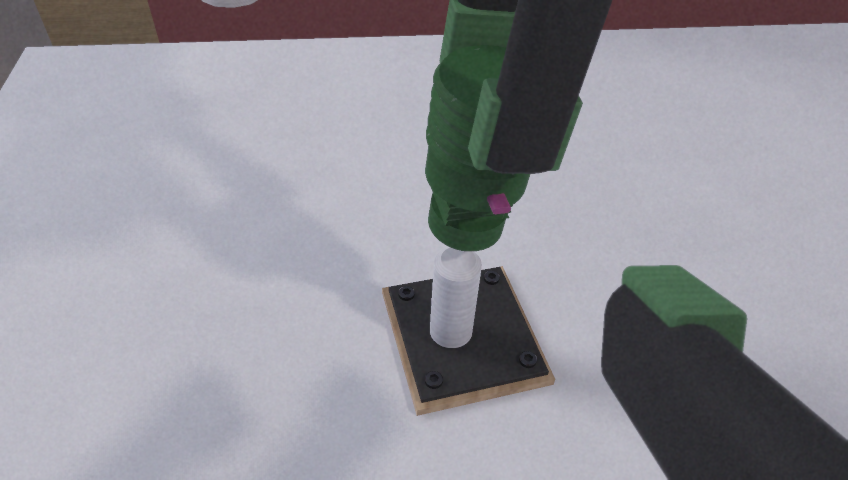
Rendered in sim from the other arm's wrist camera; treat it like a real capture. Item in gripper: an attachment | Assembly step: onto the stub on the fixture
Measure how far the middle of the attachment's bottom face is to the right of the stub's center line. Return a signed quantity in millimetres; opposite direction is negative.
+1

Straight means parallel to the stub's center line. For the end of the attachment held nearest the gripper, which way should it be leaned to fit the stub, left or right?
left

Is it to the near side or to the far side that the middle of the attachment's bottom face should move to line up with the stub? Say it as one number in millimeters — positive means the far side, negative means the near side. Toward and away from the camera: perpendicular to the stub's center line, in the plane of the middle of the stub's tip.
-4

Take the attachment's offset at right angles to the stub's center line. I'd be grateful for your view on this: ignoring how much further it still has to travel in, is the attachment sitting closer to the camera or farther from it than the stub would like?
farther

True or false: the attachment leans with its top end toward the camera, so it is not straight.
True
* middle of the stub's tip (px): (458, 258)
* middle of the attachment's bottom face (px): (465, 223)
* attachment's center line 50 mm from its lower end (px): (497, 79)
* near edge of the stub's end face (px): (457, 271)
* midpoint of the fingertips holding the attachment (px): (493, 111)
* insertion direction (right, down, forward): [-0.04, 0.70, 0.72]
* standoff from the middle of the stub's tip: 11 mm
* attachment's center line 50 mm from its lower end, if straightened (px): (481, 72)
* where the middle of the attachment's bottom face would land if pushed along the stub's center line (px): (462, 248)
